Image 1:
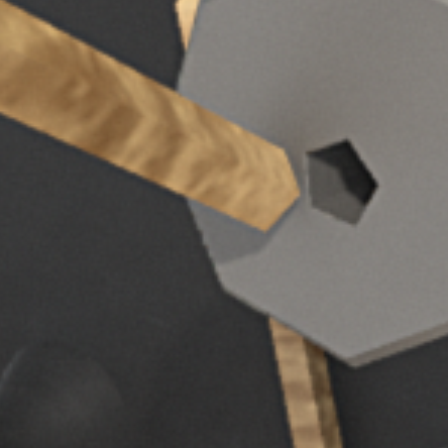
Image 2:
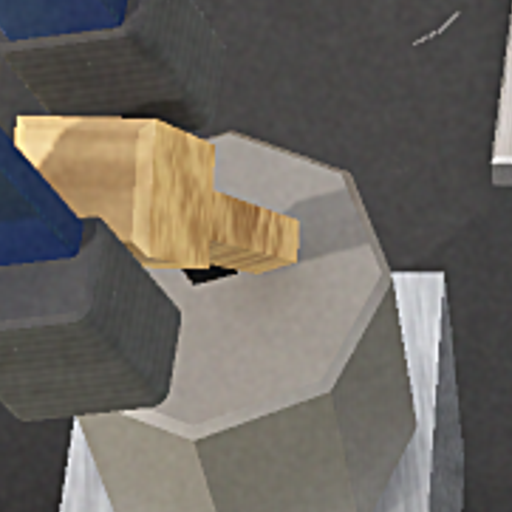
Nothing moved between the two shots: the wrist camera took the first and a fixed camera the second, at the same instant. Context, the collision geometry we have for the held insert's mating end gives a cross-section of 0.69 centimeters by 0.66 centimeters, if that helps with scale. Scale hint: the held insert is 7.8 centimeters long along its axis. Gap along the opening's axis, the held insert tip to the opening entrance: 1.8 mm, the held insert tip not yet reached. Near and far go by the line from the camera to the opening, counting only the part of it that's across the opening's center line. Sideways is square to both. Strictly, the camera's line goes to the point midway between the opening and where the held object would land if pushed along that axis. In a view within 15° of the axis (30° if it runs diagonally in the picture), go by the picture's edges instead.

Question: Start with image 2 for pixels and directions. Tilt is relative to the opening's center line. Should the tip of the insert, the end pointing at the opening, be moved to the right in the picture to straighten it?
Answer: No

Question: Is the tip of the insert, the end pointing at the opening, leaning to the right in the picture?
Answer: Yes

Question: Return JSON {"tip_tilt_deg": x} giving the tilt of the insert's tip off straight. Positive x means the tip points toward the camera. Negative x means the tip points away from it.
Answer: {"tip_tilt_deg": -27}

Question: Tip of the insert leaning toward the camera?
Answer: No

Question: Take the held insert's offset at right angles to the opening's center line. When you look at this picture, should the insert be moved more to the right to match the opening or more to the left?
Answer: left

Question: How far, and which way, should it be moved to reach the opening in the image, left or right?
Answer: 6.2 mm left

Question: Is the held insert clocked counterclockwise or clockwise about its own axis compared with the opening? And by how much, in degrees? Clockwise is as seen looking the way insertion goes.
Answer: Clockwise, 2 deg
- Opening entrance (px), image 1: [338, 182]
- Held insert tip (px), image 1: [263, 189]
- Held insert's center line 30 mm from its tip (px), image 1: [37, 79]
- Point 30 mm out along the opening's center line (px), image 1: [98, 286]
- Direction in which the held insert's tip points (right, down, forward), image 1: [0.47, 0.38, 0.79]
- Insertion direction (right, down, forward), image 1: [0.52, -0.10, 0.85]
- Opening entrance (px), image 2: [209, 254]
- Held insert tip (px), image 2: [269, 240]
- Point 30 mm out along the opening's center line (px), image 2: [164, 90]
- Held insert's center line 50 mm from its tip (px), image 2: [162, 209]
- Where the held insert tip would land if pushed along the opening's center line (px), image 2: [271, 249]
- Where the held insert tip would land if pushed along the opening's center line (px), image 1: [276, 184]

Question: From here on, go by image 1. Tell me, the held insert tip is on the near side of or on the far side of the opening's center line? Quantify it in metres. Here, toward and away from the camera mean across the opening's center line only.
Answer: Far side, 0.0060 m

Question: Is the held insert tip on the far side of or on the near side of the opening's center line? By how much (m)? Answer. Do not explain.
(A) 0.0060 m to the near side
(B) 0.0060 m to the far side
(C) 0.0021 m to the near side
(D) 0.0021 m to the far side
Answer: B

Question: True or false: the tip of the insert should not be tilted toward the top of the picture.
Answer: False
